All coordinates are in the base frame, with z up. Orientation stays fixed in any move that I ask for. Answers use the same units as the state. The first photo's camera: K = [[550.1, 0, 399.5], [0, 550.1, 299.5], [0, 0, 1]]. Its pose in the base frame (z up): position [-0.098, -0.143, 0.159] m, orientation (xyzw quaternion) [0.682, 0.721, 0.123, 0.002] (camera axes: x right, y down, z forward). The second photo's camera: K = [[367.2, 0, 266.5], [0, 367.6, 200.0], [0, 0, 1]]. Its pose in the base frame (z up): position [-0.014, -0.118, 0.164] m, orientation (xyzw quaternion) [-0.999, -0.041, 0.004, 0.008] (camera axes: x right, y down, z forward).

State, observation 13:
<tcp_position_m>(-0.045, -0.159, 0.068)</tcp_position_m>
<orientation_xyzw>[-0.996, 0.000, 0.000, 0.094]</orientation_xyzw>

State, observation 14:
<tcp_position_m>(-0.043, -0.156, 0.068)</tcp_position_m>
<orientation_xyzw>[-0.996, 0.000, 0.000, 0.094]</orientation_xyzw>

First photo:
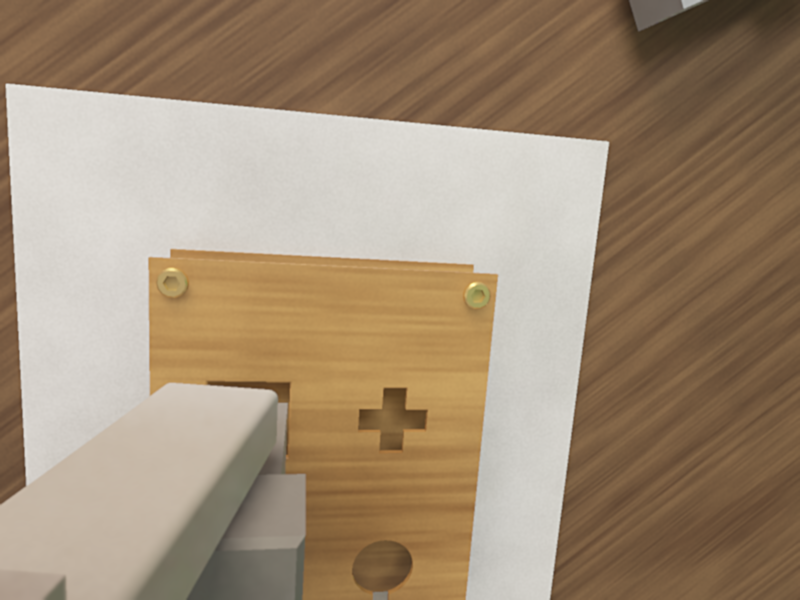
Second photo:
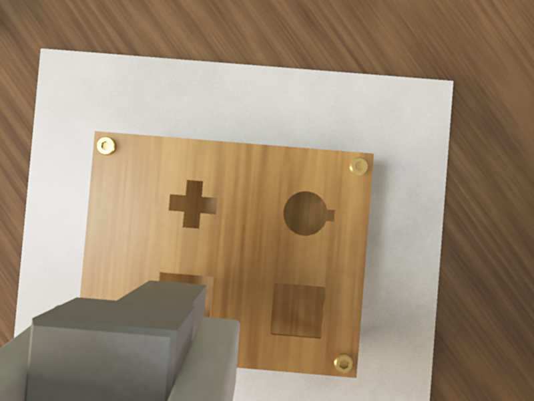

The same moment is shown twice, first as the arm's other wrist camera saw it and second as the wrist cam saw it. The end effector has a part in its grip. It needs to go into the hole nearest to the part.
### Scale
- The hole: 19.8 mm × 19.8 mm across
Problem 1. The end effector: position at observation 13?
(-0.045, -0.159, 0.068)
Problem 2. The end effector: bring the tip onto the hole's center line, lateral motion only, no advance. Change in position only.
(0.000, 0.000, 0.000)
